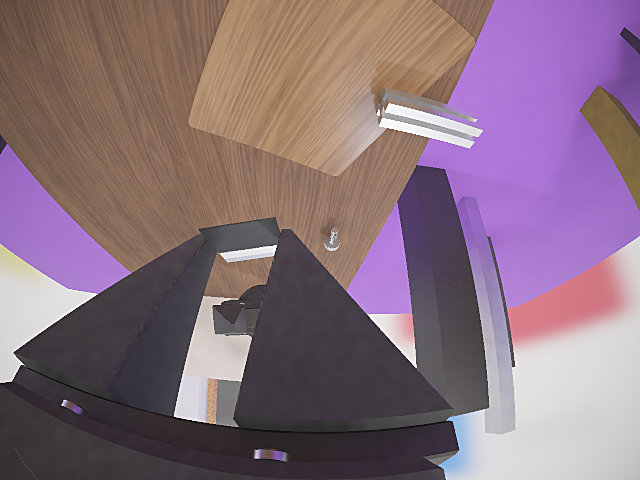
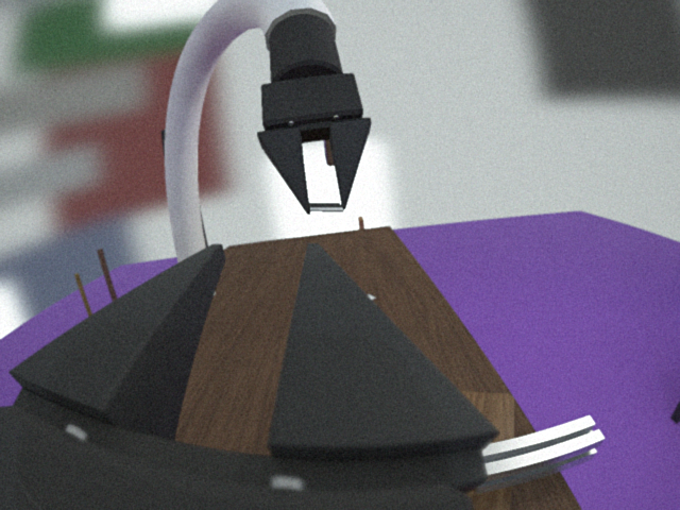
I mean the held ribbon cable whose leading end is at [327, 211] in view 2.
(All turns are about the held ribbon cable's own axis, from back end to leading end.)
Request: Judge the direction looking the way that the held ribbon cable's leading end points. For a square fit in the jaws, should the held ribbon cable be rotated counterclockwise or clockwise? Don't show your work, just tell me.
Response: clockwise

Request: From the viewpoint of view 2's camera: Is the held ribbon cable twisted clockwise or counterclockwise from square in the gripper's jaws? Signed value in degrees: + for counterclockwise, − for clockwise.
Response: -9

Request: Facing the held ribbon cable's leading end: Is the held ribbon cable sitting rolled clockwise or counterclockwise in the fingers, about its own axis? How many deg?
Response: clockwise, 9 deg

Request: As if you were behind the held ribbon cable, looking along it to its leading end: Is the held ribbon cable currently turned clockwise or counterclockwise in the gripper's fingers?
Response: counterclockwise
